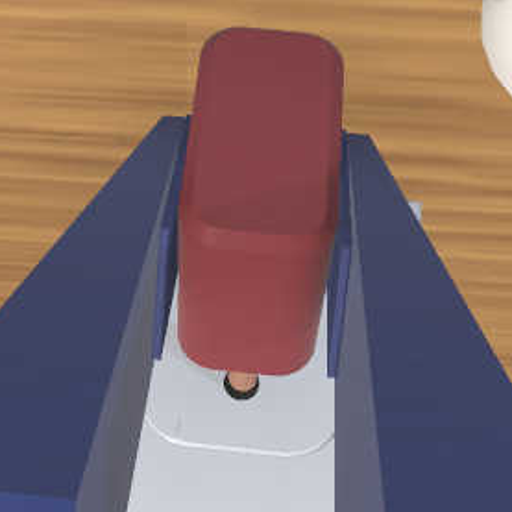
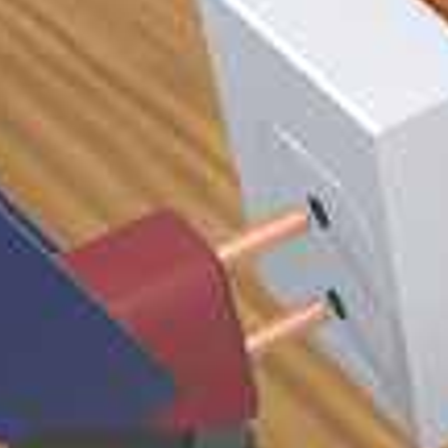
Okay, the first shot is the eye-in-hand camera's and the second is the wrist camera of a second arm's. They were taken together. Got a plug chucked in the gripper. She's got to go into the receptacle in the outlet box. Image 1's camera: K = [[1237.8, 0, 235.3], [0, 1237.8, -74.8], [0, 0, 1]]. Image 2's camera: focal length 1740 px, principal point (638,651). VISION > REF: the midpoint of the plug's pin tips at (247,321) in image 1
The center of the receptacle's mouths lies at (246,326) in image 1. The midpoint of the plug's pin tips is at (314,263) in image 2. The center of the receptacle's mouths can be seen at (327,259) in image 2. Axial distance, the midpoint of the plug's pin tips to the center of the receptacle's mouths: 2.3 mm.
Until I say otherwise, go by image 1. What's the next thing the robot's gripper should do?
It's lined up and straight, so push it straight in.
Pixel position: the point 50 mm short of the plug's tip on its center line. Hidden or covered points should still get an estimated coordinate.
(264,139)
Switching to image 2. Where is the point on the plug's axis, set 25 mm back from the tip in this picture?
(175,333)
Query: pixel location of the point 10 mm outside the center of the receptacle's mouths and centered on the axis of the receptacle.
(273,286)
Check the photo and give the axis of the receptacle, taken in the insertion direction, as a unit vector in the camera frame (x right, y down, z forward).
[0.78, -0.51, 0.36]
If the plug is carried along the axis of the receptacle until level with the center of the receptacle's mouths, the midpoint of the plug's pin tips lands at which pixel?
(327,257)
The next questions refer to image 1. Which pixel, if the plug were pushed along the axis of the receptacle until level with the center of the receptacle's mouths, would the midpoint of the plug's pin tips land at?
(247,328)
